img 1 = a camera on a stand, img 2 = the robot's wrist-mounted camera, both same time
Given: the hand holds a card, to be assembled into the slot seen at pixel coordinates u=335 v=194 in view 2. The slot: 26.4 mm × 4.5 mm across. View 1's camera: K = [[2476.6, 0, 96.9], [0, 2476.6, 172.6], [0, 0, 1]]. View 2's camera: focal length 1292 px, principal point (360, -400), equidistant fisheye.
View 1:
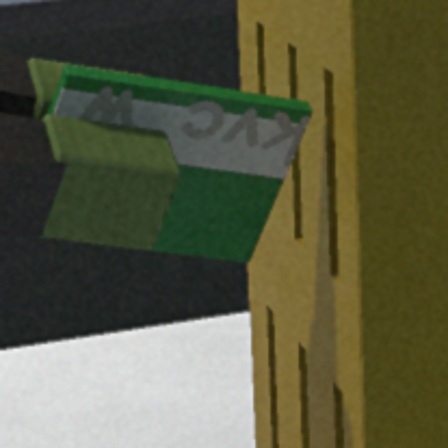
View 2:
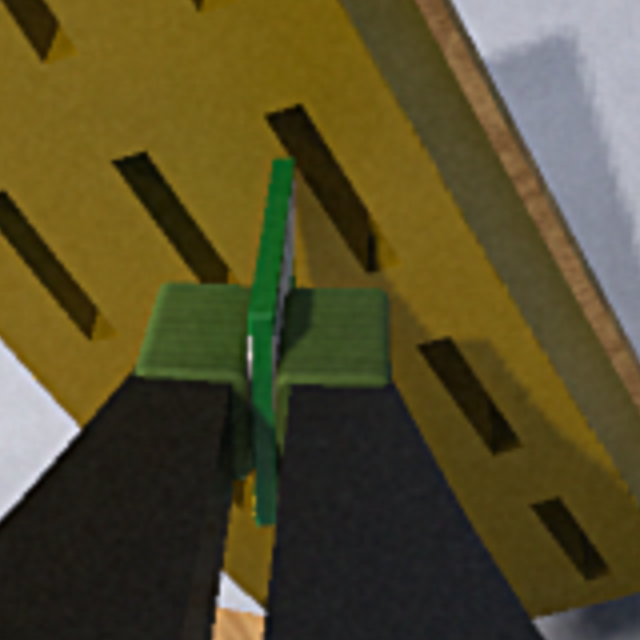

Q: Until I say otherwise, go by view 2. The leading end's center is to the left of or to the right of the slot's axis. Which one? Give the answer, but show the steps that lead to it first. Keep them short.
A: Leading end at (285, 254), slot at (335, 194)
Gap along the axis ≈ 5.0 mm
Pushed straight in, it lands at (288, 223)
Its miss has a component of 45.2 px to the left
Scale that way ≈ 9.2 px/mm
Offset = 45.2 / 9.2 = 4.9 mm
Final answer: left
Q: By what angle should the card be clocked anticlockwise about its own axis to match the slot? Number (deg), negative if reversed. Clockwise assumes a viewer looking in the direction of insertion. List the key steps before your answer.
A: Across its leading end, its midline runs from (275, 254) to (294, 254)
Matched to the slot, that would run from (276, 257) to (293, 251)
So it's rolled about 24° clockwise
Final answer: 24
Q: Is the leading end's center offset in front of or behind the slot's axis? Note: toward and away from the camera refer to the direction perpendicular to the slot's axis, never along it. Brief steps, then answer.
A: View 2: leading end at (285, 254), slot at (335, 194)
View 1: leading end at (279, 183), slot at (331, 175)
Let g be the gap along the axis, d the offset away from view 2's camera, and s the offset to the right in view 2
s ≈ -4.9 mm
In view 2 it looks 7.1 mm out along the axis: 0.68 g + 0.73 d + 0.02 s = 7.1
In view 1 it looks 6.5 mm out along the axis: 0.97 g + 0.16 d - 0.18 s = 6.5
Solving: g = 4.9 mm, d = 5.3 mm
Final answer: behind
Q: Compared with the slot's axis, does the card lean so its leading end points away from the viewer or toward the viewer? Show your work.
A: Leading end at (285, 254)
30 mm back along its center line: (265, 414)
If it were straight, that would be at (262, 476)
The difference has a component of 51.4 px toward the viewer
At about 6.19 px/mm, that's 51.4 / 6.19 = 8.3 mm
Its back end leans asin(8.3 / 30) = 16° that way, so its leading end points away from the viewer
Final answer: away
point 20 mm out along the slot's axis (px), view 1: (171, 189)
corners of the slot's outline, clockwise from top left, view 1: (323, 66), (332, 72), (339, 283), (330, 274)
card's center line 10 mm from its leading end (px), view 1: (205, 173)
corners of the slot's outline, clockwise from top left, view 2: (262, 115), (301, 103), (403, 264), (366, 274)
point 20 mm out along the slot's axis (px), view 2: (327, 329)
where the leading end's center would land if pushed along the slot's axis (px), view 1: (318, 180)
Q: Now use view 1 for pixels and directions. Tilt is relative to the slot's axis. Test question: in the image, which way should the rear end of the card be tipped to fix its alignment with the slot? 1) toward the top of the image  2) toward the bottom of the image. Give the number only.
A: 2
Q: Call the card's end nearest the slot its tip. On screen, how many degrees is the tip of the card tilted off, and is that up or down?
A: 12°, down
